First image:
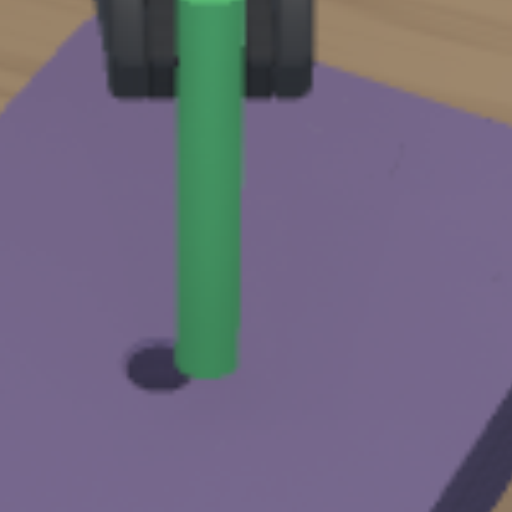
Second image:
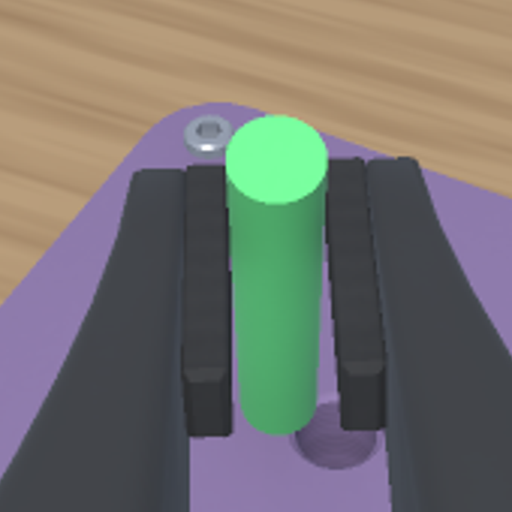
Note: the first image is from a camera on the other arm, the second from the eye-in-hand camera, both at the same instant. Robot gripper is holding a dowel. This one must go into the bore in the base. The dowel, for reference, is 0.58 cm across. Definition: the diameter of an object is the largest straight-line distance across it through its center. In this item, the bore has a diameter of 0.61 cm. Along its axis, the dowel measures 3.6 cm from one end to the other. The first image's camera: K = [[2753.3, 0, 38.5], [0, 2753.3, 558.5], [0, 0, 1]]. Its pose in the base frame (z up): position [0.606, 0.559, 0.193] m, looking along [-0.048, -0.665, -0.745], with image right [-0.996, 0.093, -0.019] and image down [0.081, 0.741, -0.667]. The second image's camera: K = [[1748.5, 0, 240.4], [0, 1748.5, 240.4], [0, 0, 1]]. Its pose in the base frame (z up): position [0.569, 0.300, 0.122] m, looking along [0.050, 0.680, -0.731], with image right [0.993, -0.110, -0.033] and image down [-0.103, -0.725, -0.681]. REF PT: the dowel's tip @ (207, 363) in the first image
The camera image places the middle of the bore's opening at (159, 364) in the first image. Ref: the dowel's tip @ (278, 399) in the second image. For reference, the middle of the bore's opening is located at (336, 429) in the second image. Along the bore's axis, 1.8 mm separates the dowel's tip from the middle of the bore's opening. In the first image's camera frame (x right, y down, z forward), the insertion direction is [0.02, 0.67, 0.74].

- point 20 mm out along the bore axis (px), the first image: (162, 198)
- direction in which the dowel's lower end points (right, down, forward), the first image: [0.02, 0.84, 0.54]
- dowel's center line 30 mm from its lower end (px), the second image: (276, 205)
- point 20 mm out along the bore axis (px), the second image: (338, 247)
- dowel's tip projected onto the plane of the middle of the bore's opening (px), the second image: (278, 413)
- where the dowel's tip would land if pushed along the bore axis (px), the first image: (206, 377)
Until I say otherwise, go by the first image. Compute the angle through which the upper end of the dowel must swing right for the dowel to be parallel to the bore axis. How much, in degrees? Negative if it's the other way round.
1.1
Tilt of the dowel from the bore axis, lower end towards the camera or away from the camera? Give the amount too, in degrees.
towards, 15.5°
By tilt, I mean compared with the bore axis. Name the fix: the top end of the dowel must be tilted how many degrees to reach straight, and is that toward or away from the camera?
15.5 degrees toward the camera
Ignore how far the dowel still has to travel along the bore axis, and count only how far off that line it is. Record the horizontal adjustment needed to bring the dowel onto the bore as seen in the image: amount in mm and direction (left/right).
4.3 mm left
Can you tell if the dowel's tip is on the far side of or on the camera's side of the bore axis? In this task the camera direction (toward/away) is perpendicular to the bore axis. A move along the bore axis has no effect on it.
camera's side
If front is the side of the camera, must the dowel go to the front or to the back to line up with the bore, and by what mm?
To the back, 1.5 mm.
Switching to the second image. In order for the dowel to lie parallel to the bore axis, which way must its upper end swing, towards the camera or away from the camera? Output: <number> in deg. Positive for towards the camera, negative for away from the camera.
-15.5
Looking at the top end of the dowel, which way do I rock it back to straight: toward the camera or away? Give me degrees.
Away from the camera, 15.5°
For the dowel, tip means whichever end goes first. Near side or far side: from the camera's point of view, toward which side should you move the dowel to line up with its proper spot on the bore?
Near side
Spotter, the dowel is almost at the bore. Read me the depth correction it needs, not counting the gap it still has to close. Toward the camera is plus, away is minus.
+1.6 mm
